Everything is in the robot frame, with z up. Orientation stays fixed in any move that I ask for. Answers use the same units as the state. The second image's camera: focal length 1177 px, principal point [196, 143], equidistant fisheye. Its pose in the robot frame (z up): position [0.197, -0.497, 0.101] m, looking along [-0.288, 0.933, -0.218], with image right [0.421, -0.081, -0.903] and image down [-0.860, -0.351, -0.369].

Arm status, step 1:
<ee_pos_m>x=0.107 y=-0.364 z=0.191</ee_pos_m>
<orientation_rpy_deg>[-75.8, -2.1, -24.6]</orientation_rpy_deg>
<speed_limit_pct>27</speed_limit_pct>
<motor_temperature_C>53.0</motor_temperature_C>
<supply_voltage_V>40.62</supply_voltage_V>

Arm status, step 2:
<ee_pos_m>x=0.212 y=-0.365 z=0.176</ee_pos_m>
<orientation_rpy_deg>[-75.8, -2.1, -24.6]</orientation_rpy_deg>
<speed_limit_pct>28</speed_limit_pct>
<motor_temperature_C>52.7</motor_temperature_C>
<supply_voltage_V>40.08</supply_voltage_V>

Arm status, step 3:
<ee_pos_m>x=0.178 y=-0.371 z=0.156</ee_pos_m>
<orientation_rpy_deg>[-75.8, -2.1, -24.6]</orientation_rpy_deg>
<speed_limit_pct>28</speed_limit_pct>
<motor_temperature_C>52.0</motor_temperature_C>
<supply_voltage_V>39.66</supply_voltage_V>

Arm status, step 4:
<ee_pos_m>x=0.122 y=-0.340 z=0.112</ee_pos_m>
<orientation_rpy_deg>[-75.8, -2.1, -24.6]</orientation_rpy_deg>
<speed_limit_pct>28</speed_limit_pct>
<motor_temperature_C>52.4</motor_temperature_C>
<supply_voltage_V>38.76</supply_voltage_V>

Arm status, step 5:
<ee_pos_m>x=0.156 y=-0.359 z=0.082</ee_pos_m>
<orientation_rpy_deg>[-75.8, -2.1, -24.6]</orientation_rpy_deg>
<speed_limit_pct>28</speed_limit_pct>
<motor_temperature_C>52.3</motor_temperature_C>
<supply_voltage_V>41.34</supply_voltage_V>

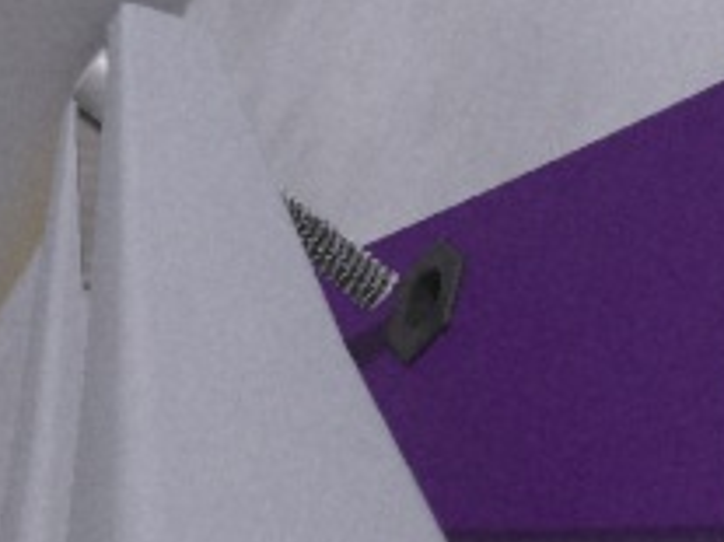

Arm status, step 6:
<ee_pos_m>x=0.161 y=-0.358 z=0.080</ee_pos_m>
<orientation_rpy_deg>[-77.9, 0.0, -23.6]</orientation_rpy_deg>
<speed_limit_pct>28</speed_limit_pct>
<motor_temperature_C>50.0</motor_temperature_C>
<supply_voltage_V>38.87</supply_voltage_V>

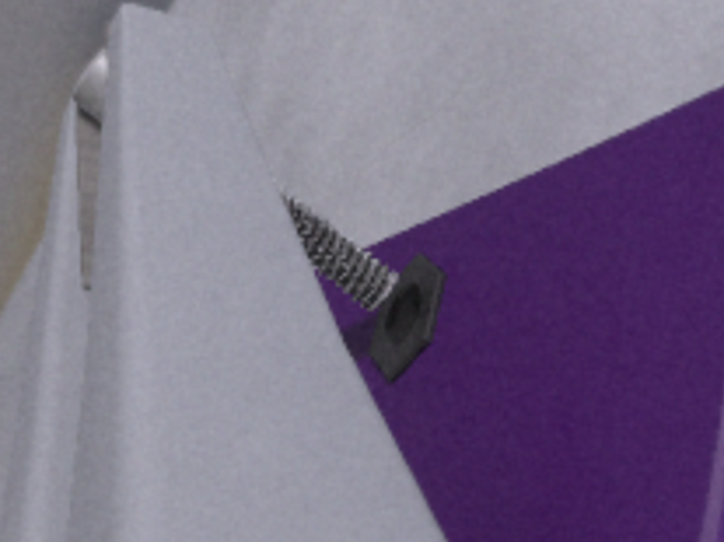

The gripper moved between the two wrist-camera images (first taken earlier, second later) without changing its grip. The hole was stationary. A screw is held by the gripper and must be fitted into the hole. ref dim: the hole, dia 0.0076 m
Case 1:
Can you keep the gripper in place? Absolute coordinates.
x=0.161 y=-0.358 z=0.080
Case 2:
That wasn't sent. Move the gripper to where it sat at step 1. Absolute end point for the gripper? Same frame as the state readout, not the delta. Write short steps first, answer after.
Now at x=0.161 y=-0.358 z=0.080
Move by x=-0.054 y=-0.006 z=0.111
x: 0.161 - 0.054 = 0.107
y: -0.358 - 0.006 = -0.364
z: 0.080 + 0.111 = 0.191
Answer: x=0.107 y=-0.364 z=0.191
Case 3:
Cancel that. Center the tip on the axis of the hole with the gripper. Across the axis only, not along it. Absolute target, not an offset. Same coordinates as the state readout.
x=0.160 y=-0.360 z=0.080
